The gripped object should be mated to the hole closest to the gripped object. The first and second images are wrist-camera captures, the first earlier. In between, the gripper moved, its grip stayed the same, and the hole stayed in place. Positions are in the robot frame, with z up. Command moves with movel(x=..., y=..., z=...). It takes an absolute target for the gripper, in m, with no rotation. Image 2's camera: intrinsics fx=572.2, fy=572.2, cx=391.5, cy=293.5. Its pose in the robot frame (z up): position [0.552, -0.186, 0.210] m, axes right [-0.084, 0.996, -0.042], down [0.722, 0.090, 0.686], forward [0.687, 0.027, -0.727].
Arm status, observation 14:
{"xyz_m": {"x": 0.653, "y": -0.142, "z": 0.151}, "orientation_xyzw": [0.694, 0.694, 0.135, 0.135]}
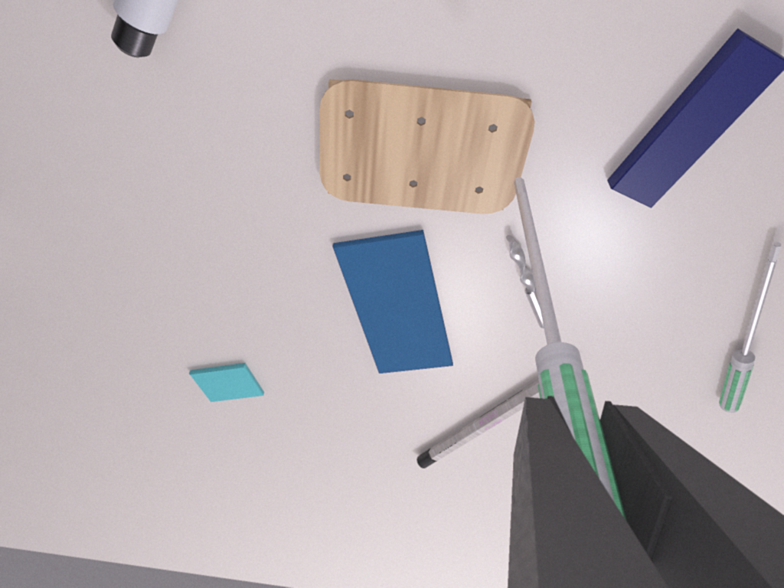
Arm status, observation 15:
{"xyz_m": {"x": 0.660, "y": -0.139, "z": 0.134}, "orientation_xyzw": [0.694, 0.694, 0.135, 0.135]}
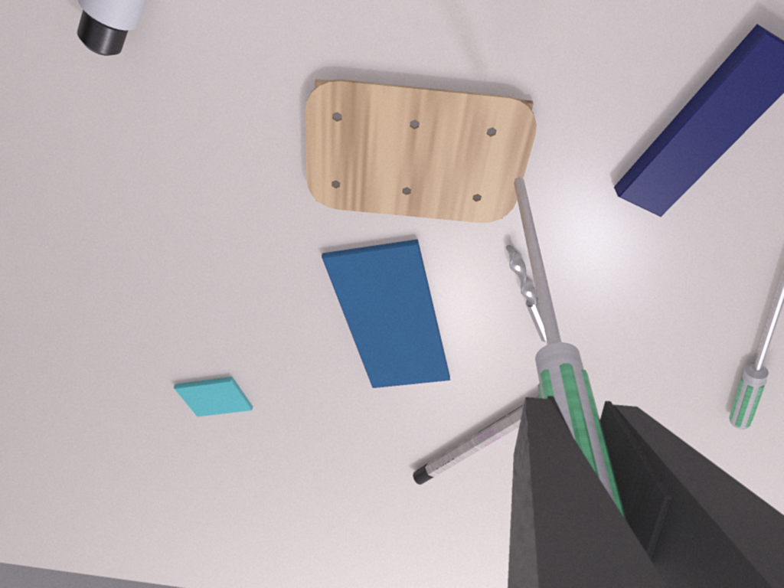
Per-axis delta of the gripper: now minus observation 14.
{"x": 0.007, "y": 0.003, "z": -0.017}
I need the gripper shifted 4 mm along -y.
movel(x=0.660, y=-0.143, z=0.134)
